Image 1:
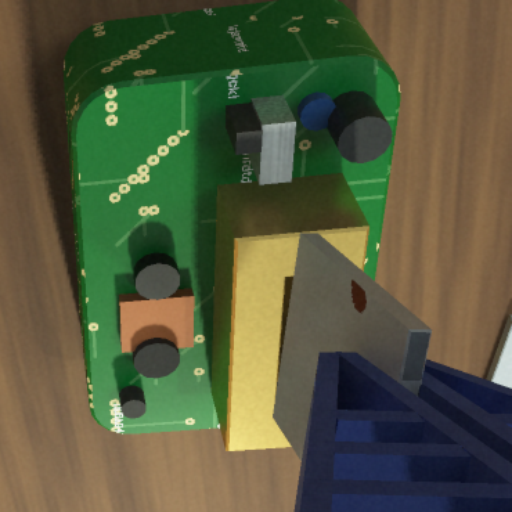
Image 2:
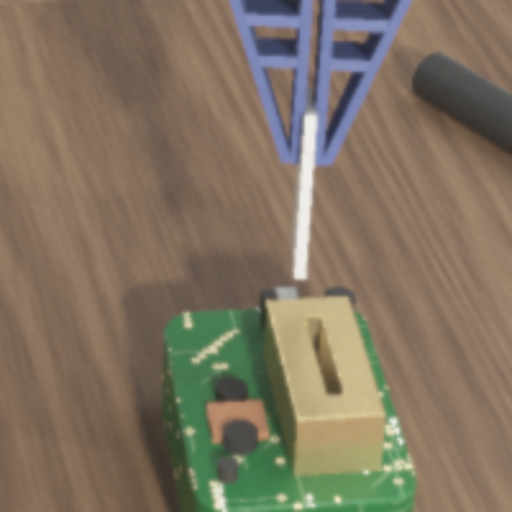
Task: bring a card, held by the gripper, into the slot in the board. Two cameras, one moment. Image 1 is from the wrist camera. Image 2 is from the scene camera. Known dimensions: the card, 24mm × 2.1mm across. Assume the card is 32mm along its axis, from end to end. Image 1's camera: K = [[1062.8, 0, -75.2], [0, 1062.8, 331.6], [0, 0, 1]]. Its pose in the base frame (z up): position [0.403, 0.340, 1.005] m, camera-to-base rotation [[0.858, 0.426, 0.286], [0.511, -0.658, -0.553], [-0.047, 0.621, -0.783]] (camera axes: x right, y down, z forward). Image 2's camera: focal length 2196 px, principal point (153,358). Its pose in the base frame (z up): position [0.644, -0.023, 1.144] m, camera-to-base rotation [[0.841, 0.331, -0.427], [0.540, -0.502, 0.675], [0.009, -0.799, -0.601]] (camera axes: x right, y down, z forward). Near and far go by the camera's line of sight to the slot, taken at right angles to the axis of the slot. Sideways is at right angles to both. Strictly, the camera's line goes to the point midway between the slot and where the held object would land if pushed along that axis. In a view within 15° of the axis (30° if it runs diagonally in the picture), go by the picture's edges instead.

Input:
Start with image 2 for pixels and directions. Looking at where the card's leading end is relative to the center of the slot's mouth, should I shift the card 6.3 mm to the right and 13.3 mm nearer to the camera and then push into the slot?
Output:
No. Tilt the card's tail end 17° nearer to the camera, pivoting on its leading end. Twist it 9° anticlockwise, as seen from its tail end. Then make that move, and guide it straight in.
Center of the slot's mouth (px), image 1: (292,350)
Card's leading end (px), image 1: (293,327)
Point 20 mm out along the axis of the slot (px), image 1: (328,452)
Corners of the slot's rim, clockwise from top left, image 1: (285,277), (311,275), (297,415), (274,417)
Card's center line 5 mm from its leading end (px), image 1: (306,342)
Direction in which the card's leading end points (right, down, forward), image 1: [0.02, -0.36, 0.93]
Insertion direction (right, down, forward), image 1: [0.05, -0.62, 0.78]
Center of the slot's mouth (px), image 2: (324,354)
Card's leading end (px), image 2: (297,260)
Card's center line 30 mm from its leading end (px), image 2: (308,110)
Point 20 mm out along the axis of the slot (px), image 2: (330,269)
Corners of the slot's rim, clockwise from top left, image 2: (305,317), (321,316), (344,394), (327,395)
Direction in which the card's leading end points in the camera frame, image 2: [-0.04, 0.94, 0.34]
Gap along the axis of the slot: 12.6 mm
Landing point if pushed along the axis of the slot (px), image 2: (294,312)
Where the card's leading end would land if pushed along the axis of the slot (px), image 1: (272,268)

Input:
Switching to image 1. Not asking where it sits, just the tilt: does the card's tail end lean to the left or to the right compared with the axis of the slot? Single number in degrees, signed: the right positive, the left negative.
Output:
9

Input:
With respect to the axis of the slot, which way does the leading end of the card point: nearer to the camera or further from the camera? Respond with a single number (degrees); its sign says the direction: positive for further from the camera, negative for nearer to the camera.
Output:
15
